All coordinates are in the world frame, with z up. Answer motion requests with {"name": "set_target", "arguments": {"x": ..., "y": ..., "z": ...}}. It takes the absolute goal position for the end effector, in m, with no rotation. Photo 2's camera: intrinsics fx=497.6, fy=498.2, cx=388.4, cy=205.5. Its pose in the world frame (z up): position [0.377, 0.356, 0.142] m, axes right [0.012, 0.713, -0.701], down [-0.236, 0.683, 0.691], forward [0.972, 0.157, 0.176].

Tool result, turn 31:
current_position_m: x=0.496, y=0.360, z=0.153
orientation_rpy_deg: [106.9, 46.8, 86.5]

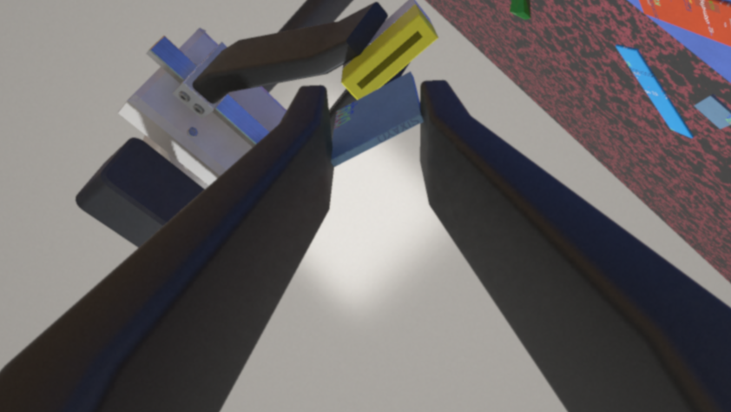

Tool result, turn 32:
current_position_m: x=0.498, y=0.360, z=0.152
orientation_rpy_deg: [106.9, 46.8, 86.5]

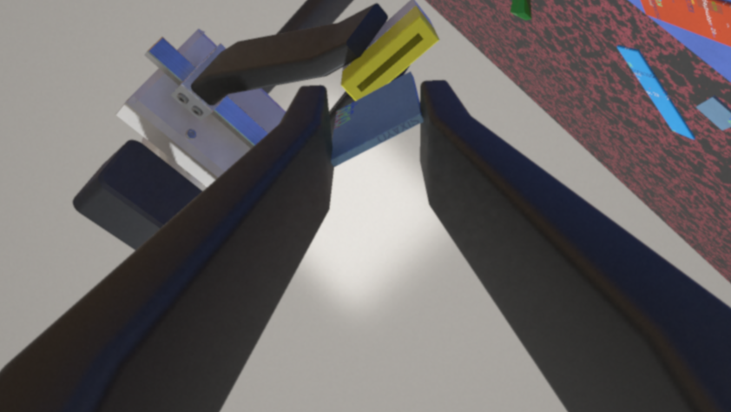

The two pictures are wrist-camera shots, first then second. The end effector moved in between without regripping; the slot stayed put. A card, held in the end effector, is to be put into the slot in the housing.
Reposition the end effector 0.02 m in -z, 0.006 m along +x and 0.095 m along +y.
{"name": "set_target", "arguments": {"x": 0.504, "y": 0.455, "z": 0.132}}
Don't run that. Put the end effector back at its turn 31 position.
{"name": "set_target", "arguments": {"x": 0.496, "y": 0.360, "z": 0.153}}
